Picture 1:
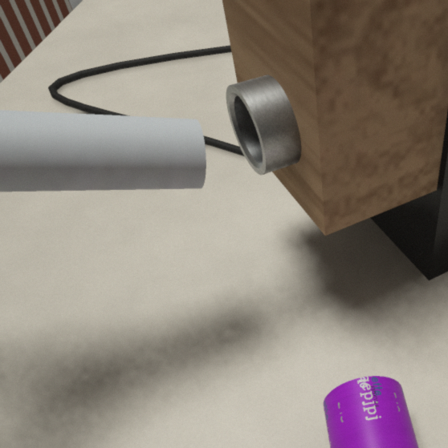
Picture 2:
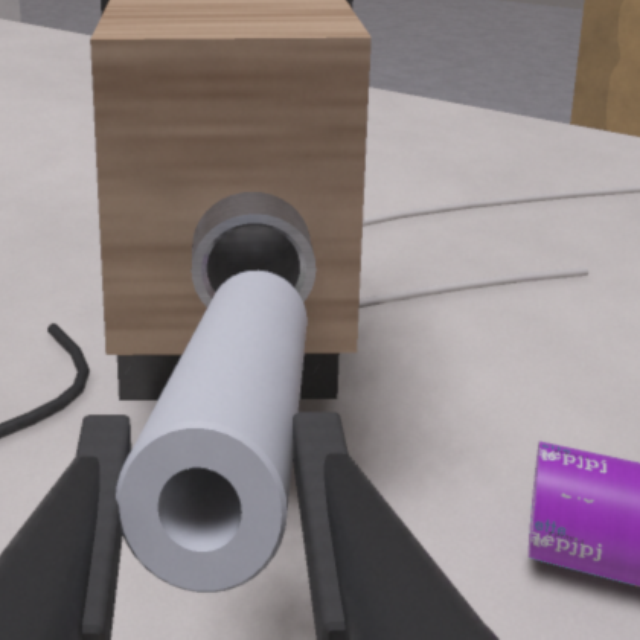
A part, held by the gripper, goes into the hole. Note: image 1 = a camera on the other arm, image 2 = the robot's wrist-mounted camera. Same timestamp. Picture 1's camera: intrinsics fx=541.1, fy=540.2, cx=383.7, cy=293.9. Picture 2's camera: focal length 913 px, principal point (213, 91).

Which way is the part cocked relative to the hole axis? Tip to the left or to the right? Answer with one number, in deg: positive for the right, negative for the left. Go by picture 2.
6
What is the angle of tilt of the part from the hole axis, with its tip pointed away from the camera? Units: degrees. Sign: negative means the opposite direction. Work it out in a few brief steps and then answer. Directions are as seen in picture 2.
Tip at (257, 319)
50 mm back along its center line: (228, 413)
If it were straight, that would be at (274, 506)
The difference has a component of 84.4 px nearer to the camera
At about 5.8 px/mm, that's 84.4 / 5.8 = 14.6 mm
Its back end leans asin(14.6 / 50) = 17° that way, so its tip points further from the camera
So: 17
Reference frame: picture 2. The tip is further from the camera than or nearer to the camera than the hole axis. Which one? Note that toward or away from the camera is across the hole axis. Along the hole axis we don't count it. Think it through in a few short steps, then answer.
Picture 2: tip at (257, 319), hole at (253, 270)
Picture 1: tip at (197, 154), hole at (245, 131)
Let g be the gap along the axis, d the offset away from picture 2's camera, and s the offset to the right in picture 2
s ≈ -0.2 mm
In picture 2 it looks 9.5 mm out along the axis: 0.48 g + 0.88 d = 9.5
In picture 1 it looks 15.1 mm out along the axis: 0.96 g + 0.13 d - 0.23 s = 15.1
Solving: g = 15.4 mm, d = 2.4 mm
So: further
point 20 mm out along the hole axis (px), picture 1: (179, 152)
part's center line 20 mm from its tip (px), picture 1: (121, 153)
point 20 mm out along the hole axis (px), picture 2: (258, 321)
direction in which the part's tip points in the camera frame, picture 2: [0.13, -0.02, 0.99]
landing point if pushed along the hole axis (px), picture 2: (253, 281)
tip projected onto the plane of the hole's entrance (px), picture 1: (247, 138)
